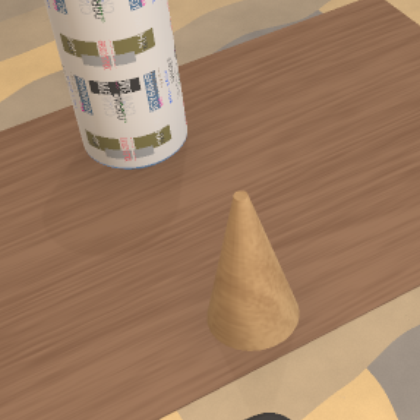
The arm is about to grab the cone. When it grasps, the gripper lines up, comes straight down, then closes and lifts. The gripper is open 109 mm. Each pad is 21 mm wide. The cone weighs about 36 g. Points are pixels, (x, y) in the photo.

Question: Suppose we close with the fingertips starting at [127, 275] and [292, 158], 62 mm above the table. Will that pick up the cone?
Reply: No.
